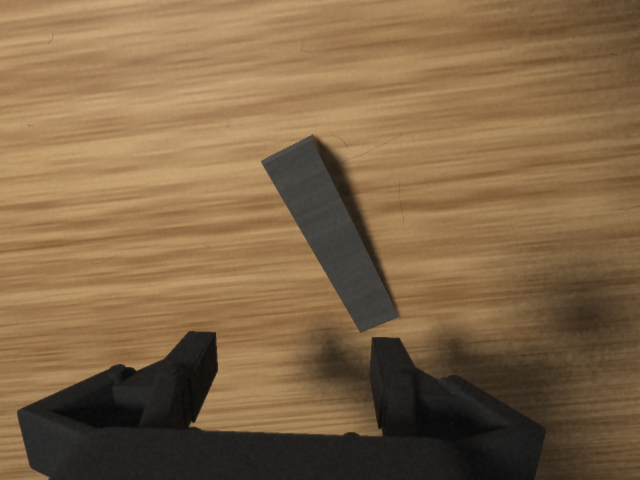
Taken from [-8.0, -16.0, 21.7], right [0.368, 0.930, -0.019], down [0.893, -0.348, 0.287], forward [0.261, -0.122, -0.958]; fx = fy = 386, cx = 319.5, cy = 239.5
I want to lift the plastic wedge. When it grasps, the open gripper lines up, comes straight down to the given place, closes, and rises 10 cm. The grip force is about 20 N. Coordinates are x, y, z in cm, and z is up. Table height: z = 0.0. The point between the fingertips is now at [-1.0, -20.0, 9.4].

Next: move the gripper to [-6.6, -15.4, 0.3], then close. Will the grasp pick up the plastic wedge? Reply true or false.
false

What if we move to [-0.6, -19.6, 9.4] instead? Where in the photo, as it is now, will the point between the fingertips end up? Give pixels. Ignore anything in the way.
[308, 358]

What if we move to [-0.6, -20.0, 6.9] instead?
[301, 326]

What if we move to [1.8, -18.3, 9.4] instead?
[363, 399]

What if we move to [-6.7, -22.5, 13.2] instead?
[93, 282]

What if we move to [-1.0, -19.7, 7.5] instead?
[304, 325]

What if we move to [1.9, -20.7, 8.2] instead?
[306, 398]

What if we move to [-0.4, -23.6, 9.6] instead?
[211, 398]
